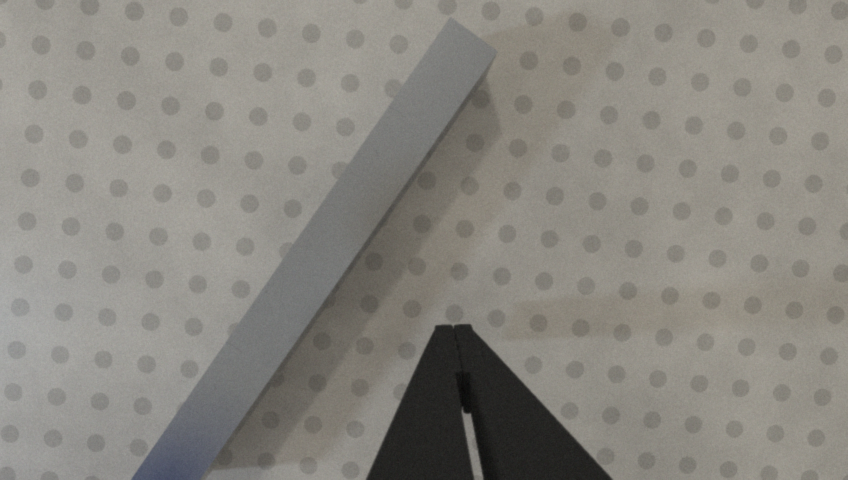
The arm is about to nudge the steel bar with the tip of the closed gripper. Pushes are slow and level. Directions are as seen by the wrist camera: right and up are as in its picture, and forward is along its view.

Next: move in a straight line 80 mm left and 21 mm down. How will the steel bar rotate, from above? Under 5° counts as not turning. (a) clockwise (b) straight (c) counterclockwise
a

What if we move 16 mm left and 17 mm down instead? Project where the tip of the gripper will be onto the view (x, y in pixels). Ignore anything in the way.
(403, 394)

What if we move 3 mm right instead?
(461, 342)

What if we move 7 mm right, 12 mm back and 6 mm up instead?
(479, 330)
